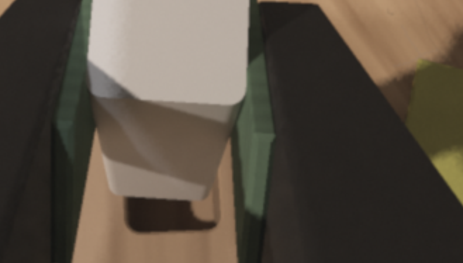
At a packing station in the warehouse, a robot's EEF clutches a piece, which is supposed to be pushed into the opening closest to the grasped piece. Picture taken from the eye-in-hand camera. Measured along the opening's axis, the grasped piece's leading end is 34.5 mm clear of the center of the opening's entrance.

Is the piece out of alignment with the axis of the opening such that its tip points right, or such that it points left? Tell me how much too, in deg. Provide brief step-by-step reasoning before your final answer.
Tip at (161, 148)
50 mm back along its center line: (167, 47)
If it were straight, that would be at (165, 53)
The difference has a component of 2.2 px right
At about 9.81 px/mm, that's 2.2 / 9.81 = 0.2 mm
Its back end leans asin(0.2 / 50) = 0° that way
Final answer: 0°
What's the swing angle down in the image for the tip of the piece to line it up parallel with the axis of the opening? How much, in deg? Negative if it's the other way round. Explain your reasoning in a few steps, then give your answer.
Tip at (161, 148)
50 mm back along its center line: (167, 47)
If it were straight, that would be at (165, 53)
The difference has a component of 6.3 px up in the image
At about 9.39 px/mm, that's 6.3 / 9.39 = 0.7 mm
Its back end leans asin(0.7 / 50) = 1° that way, so its tip points down in the image
Final answer: -1
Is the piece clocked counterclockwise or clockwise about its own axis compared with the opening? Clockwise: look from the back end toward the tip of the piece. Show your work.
Across its tip, its midline runs from (111, 145) to (211, 151)
Matched to the opening, that would run from (111, 150) to (211, 146)
So it's rolled about 6° clockwise
Final answer: clockwise
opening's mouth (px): (172, 183)
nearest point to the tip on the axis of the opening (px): (176, 147)
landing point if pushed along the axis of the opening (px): (160, 184)
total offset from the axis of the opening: 2.1 mm
